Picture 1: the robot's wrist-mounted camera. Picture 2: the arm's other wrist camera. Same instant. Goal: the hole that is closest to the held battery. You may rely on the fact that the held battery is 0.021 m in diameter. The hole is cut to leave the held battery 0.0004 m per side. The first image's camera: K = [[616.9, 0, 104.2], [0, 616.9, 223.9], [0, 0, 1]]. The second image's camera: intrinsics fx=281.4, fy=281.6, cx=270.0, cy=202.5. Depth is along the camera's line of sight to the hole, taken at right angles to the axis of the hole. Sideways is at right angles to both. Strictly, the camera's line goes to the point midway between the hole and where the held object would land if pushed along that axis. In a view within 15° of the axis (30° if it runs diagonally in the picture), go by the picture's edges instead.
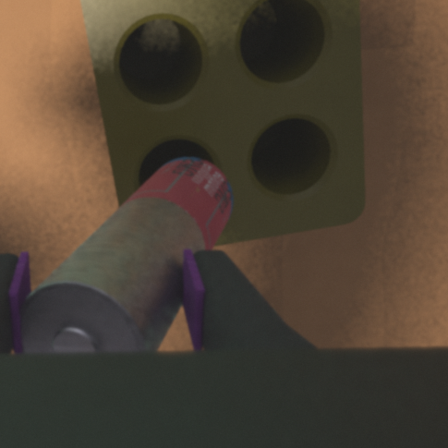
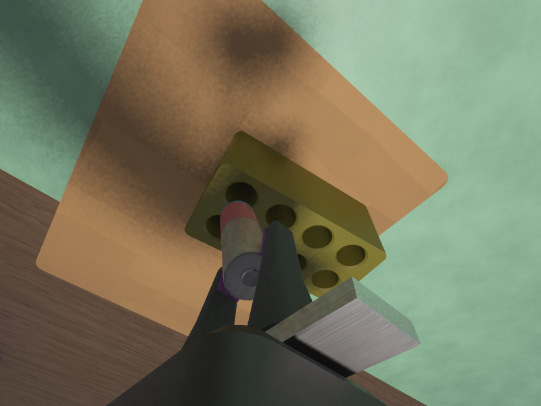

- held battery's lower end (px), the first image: [190, 198]
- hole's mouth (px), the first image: [178, 178]
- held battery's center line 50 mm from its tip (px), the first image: [122, 287]
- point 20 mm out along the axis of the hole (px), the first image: [187, 203]
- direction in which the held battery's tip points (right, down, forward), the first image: [0.36, -0.35, 0.87]
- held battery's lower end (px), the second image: [237, 216]
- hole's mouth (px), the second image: [241, 197]
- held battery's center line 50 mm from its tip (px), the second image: [245, 253]
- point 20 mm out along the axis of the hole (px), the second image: [236, 214]
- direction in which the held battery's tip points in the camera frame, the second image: [-0.19, -0.28, 0.94]
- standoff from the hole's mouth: 20.3 mm
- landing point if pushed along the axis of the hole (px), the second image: [241, 199]
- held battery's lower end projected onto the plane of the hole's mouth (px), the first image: [180, 174]
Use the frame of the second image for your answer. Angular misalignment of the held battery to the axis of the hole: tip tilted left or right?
left
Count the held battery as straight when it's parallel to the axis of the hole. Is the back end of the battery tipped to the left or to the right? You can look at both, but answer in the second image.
right
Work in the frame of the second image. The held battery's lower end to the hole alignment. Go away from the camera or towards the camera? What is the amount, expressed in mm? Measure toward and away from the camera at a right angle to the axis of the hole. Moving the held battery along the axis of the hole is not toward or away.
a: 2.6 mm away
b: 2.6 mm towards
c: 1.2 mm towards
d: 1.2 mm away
c
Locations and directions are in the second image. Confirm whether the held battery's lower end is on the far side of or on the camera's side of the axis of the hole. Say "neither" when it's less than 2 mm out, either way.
neither
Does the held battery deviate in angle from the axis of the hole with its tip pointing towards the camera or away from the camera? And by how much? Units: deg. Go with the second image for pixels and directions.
away, 19°
